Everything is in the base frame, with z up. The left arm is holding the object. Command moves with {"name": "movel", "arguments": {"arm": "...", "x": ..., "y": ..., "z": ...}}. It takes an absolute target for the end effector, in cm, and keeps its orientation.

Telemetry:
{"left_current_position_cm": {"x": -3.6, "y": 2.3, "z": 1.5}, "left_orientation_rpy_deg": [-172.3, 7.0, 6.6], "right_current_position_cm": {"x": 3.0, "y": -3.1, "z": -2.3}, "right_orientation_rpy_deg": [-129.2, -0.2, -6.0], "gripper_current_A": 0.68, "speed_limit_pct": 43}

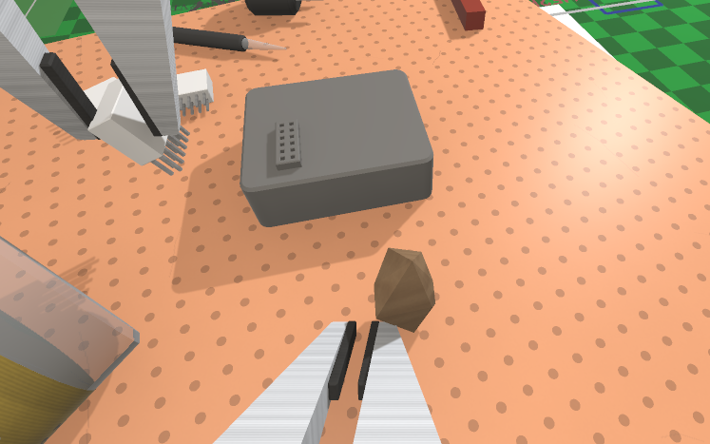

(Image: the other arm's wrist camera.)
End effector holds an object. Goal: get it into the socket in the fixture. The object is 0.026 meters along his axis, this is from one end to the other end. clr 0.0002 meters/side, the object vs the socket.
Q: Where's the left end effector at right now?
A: {"x": -3.6, "y": 2.3, "z": 1.5}

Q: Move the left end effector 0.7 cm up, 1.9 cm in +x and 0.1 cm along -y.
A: {"name": "movel", "arguments": {"arm": "left", "x": -1.7, "y": 2.2, "z": 2.2}}
